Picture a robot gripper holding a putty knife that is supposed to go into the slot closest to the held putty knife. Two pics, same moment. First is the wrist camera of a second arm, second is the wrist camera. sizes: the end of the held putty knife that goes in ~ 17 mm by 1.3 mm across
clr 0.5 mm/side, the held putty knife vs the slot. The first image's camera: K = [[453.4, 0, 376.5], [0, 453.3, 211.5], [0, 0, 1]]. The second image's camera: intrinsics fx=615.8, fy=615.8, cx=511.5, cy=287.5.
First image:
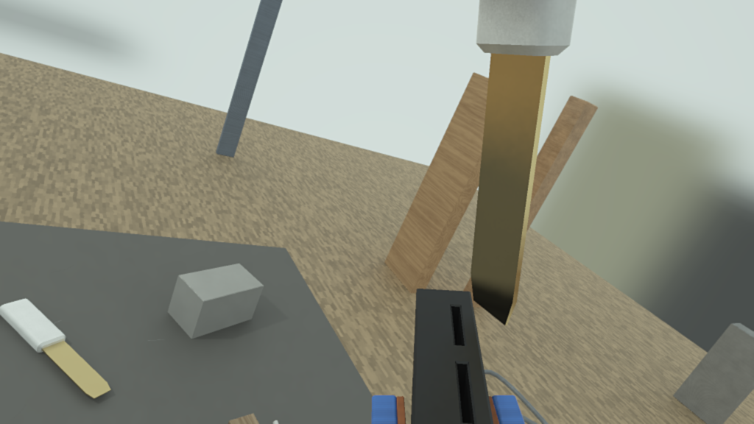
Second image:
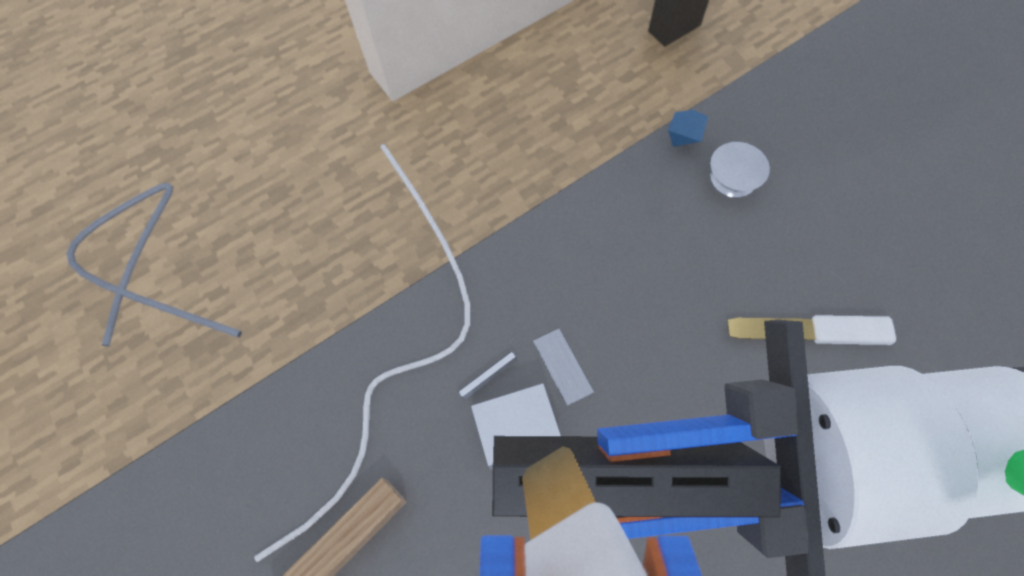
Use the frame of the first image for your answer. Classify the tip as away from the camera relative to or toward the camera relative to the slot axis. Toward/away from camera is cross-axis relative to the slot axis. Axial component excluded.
away

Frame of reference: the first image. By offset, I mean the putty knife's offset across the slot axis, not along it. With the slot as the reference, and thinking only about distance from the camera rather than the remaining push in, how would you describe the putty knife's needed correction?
Closer to the camera

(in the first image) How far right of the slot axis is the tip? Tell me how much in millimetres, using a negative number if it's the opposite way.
8.1

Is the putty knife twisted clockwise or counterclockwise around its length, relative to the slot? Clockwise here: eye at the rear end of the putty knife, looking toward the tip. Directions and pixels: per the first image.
counterclockwise

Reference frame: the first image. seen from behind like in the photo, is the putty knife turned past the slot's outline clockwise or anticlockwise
anticlockwise

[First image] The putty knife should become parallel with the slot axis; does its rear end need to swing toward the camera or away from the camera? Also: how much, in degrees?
0°
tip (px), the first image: (489, 312)
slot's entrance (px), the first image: (457, 323)
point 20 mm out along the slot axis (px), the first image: (463, 258)
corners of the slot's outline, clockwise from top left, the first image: (451, 304), (459, 305), (464, 344), (455, 344)
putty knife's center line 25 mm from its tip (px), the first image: (499, 227)
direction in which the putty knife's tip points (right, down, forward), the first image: [-0.01, 0.93, 0.37]
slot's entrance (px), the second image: (548, 481)
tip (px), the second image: (545, 458)
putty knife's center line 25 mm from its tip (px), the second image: (552, 482)
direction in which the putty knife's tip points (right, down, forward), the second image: [-0.02, 0.01, 1.00]
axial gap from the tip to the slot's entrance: 3.4 mm
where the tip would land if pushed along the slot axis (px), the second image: (544, 455)
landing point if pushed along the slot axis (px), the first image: (488, 322)

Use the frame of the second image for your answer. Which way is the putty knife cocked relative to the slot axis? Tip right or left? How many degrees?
0°
